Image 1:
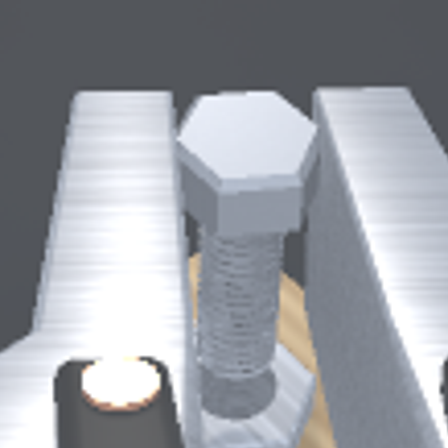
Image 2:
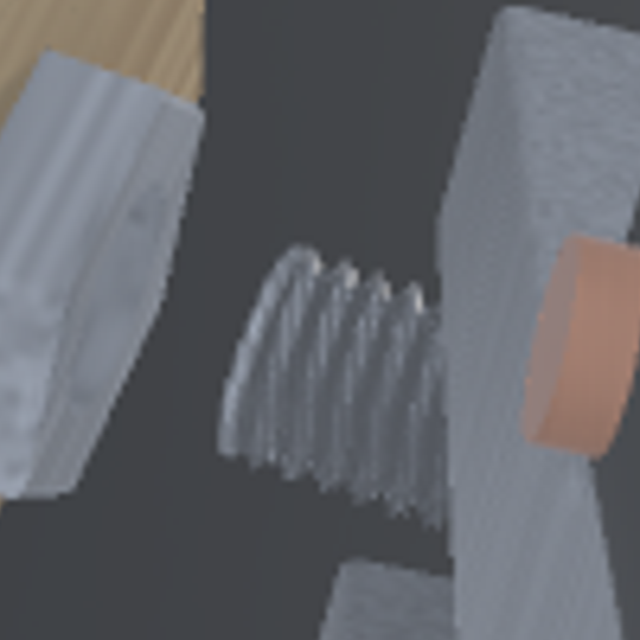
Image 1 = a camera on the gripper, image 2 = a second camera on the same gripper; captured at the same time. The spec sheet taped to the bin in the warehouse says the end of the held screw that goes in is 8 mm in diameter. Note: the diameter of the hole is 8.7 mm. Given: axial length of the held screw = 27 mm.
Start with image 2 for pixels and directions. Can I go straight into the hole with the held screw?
Yes. It's lined up and straight, so guide it straight in.
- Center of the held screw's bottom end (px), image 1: [235, 348]
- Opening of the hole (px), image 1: [233, 384]
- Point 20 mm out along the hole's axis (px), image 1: [241, 237]
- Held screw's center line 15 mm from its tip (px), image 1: [242, 236]
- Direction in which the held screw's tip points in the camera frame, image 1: [-0.03, 0.83, 0.56]
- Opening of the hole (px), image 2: [117, 298]
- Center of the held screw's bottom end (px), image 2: [256, 347]
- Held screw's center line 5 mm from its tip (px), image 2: [390, 394]
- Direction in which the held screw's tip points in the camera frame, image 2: [-0.94, -0.31, 0.11]
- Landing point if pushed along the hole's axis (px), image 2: [116, 299]
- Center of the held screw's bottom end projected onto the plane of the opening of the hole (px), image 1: [233, 385]
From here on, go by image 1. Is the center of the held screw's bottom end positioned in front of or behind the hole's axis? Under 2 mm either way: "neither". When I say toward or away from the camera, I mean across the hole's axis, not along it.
neither
